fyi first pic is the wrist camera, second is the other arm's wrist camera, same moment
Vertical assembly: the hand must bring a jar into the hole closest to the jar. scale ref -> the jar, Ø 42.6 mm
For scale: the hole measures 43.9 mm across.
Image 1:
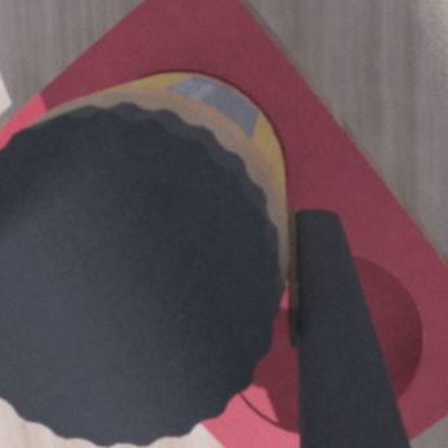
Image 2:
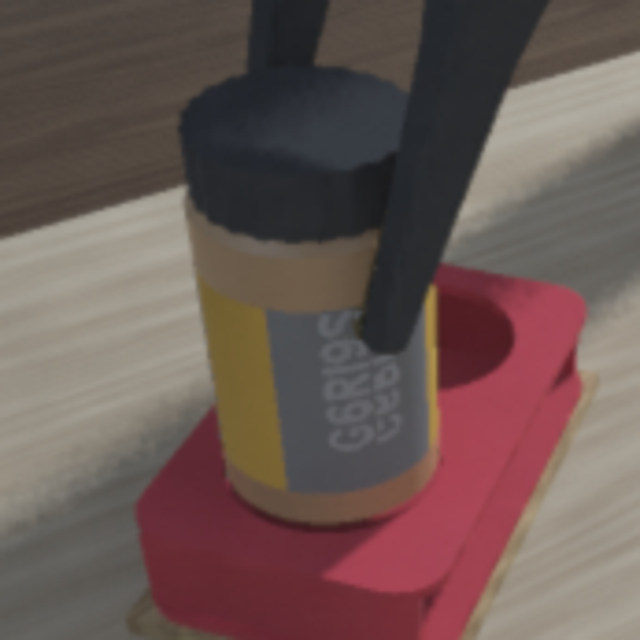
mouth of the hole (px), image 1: (180, 176)
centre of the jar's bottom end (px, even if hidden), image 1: (179, 176)
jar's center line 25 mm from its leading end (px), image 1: (162, 202)
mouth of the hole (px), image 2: (333, 461)
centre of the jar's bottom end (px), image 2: (333, 461)
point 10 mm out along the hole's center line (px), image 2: (329, 422)
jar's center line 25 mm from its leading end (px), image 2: (323, 358)
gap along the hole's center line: 0 mm
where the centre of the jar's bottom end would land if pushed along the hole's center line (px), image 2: (333, 462)
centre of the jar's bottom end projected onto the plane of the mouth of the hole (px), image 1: (180, 176)
